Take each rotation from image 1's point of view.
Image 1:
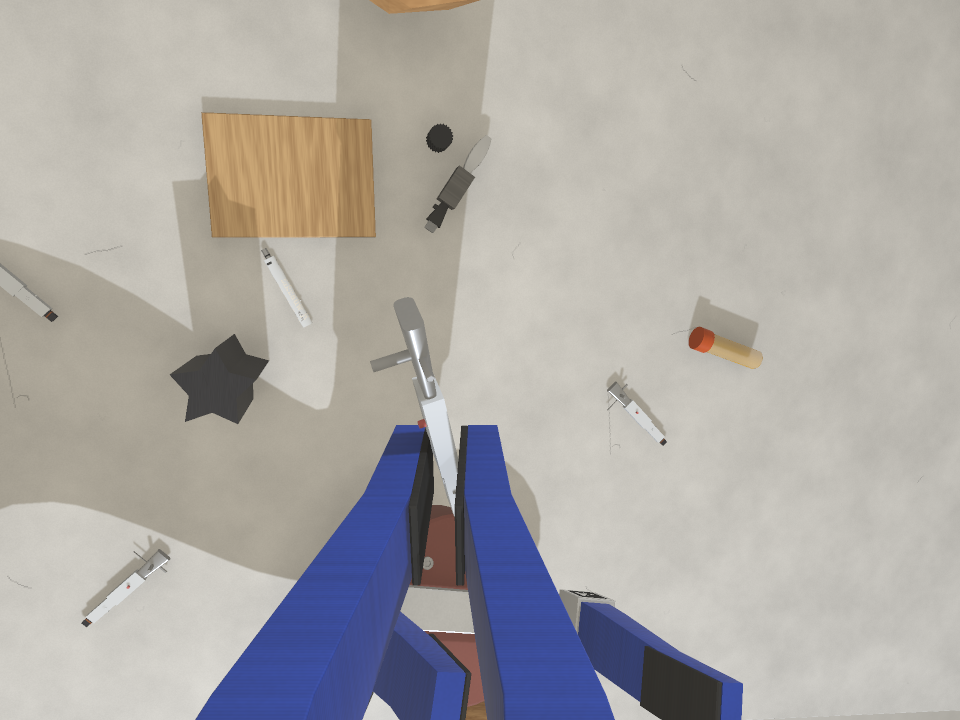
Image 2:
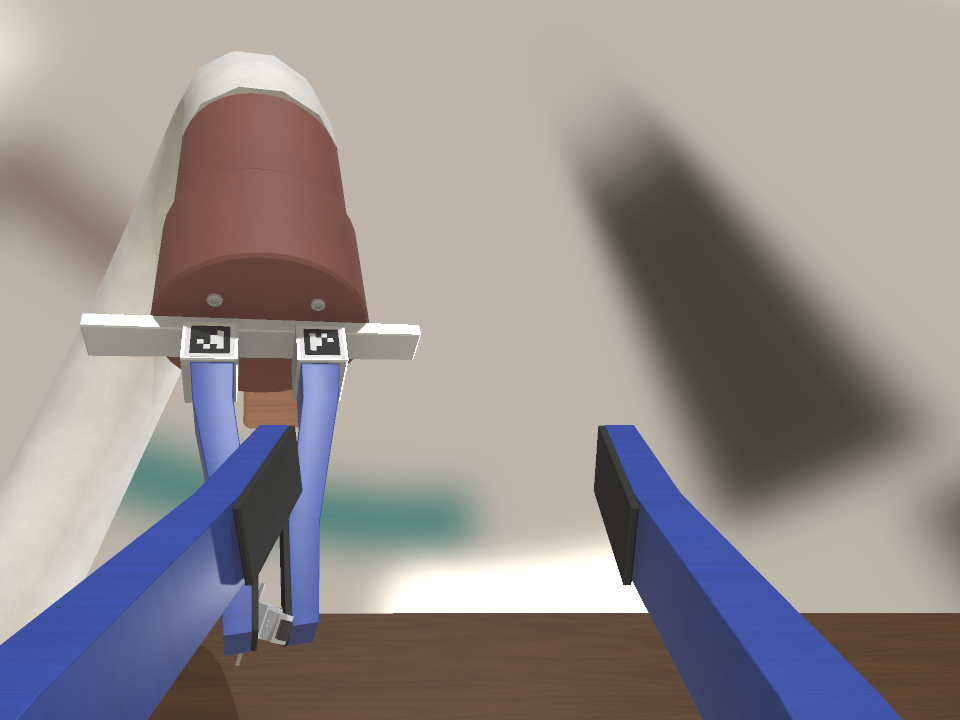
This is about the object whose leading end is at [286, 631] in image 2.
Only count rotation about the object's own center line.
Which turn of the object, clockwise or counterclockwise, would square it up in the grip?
clockwise
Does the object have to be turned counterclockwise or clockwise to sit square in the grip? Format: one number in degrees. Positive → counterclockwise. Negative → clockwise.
-19.5
